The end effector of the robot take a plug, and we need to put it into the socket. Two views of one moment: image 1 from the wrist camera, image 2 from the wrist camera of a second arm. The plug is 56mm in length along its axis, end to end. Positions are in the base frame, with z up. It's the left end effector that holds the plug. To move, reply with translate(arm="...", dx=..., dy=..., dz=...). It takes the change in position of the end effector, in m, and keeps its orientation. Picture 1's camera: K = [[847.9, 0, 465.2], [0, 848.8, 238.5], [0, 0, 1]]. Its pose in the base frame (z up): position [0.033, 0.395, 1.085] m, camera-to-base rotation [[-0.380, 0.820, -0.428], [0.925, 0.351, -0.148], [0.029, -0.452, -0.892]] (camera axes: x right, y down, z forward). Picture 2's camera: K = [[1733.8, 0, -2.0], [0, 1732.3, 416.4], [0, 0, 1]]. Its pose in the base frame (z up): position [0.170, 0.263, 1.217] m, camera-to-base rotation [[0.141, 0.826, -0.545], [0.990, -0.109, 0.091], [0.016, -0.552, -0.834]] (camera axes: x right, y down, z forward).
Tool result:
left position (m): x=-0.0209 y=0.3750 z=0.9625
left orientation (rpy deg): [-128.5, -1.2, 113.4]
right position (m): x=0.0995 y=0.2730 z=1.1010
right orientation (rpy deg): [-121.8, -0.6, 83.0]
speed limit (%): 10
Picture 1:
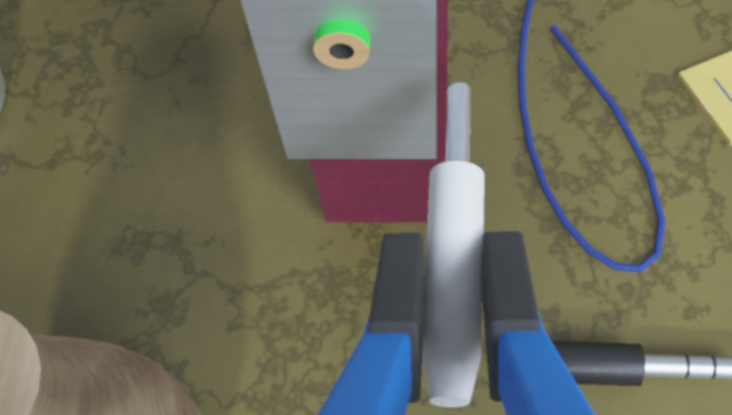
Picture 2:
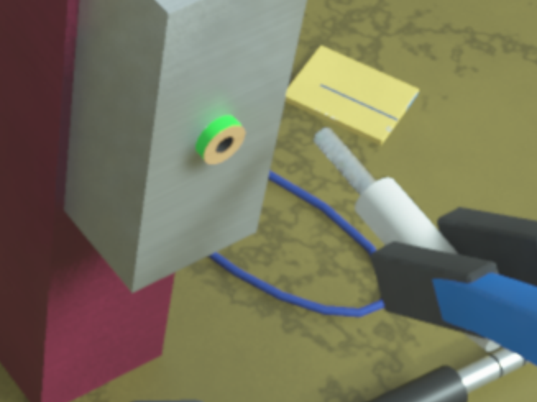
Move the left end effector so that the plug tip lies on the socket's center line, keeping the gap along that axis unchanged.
translate(arm="left", dx=0.0082, dy=-0.0188, dz=0.0039)

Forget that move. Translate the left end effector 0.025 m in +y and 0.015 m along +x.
translate(arm="left", dx=0.0150, dy=0.0250, dz=0.0000)
